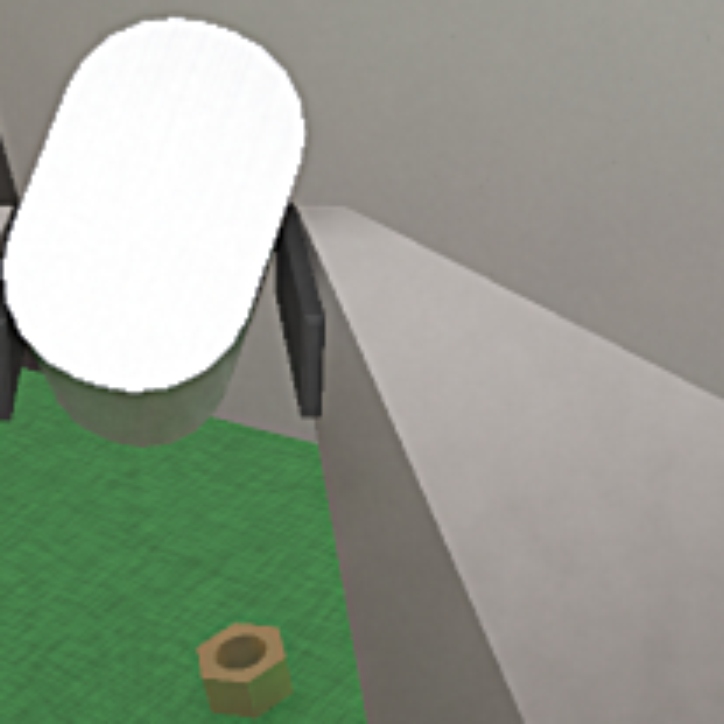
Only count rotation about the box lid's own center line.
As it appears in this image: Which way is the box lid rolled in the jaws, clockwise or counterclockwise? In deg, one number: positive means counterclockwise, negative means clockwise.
-20
